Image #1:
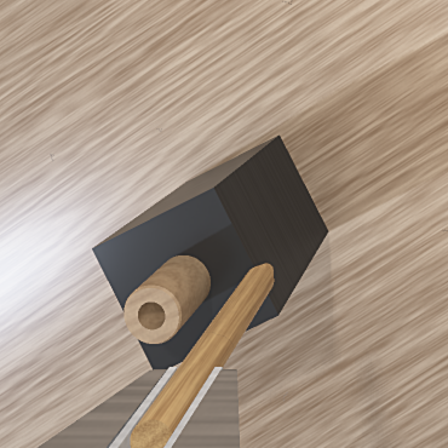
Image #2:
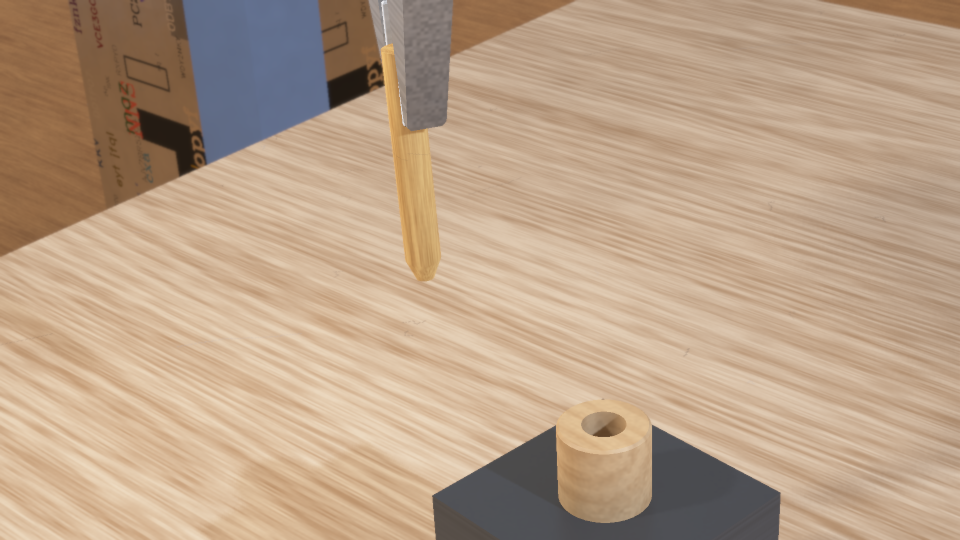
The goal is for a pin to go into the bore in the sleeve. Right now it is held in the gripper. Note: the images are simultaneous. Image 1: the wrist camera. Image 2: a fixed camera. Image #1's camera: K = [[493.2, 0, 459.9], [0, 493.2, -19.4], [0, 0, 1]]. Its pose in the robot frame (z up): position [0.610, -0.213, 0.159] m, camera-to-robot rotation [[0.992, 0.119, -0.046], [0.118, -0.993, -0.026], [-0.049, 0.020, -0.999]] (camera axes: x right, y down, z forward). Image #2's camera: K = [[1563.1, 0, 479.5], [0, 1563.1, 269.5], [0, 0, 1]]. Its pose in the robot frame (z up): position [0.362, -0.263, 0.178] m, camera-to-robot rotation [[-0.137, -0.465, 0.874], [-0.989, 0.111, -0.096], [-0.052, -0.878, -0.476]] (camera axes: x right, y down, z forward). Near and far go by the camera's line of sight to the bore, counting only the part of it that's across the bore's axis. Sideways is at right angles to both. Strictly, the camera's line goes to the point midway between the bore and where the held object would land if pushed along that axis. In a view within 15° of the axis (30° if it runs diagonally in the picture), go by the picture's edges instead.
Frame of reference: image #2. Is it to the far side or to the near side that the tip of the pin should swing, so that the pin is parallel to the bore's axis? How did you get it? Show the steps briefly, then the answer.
Tip at (425, 277)
20 mm back along its center line: (412, 157)
If it were straight, that would be at (416, 159)
The difference has a component of 2.4 px to the far side
At about 2.79 px/mm, that's 2.4 / 2.79 = 0.9 mm
Its back end leans asin(0.9 / 20) = 3° that way, so its tip points to the near side
Final answer: Far side
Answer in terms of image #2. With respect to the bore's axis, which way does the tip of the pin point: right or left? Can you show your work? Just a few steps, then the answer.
Tip at (425, 277)
20 mm back along its center line: (412, 157)
If it were straight, that would be at (416, 159)
The difference has a component of 4.2 px left
At about 6.73 px/mm, that's 4.2 / 6.73 = 0.6 mm
Its back end leans asin(0.6 / 20) = 2° that way, so its tip points right
Final answer: Right
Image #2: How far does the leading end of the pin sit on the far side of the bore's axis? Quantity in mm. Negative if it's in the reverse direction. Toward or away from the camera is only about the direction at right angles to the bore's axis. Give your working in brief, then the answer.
Image #2: tip at (425, 277), bore at (603, 424)
Image #1: tip at (266, 270), bore at (151, 315)
Let g be the gap along the axis, d the offset away from image #2's camera, and s the offset to the right in image #2
s ≈ -25.3 mm
In image #2 it looks 22.8 mm out along the axis: 0.83 g + 0.56 d + 0.04 s = 22.8
In image #1 it looks 10.3 mm across the axis (right is positive): 0.87 d + 0.5 s = 10.3
Solving: g = 10.9 mm, d = 26.4 mm
Final answer: 26.4
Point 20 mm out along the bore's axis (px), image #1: (79, 390)
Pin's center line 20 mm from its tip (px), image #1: (217, 343)
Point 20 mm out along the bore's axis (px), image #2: (601, 302)
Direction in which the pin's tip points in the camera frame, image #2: [0.08, 0.90, 0.44]
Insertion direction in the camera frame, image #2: [0.05, 0.88, 0.48]
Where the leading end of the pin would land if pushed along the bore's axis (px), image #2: (430, 337)
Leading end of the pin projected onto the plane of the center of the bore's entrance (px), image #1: (287, 240)
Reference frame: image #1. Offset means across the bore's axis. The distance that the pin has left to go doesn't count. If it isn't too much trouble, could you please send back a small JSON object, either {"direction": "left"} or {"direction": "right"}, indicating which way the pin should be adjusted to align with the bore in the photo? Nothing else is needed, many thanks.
{"direction": "left"}
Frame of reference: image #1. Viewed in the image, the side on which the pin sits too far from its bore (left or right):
Right
